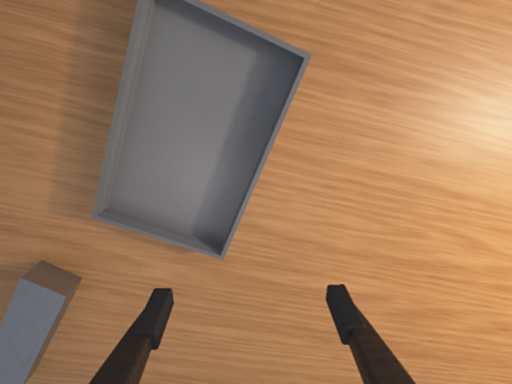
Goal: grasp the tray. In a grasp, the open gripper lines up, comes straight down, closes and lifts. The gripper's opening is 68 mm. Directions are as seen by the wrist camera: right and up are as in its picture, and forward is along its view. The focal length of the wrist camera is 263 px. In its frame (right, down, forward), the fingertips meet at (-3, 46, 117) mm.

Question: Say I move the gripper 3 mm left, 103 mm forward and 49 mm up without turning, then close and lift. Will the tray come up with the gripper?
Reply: No

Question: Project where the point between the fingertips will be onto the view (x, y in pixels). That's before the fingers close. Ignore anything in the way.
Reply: (249, 188)

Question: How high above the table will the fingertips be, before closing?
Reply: 32 mm

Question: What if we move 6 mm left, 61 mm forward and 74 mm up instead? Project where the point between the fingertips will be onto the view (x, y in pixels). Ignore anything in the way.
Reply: (243, 149)

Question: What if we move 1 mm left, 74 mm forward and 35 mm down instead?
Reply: (250, 302)

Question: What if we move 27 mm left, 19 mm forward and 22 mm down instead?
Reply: (199, 322)

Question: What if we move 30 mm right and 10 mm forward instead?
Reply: (313, 286)
